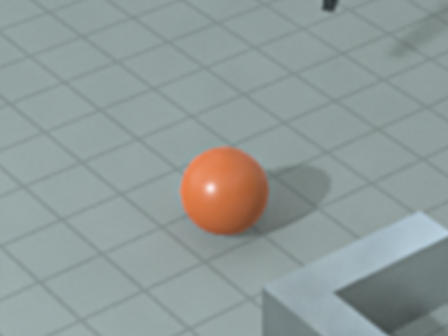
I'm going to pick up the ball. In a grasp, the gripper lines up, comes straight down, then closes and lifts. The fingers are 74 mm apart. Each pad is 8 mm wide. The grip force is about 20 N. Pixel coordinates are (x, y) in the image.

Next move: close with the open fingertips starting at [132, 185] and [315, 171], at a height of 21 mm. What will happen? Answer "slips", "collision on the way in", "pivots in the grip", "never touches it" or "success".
success
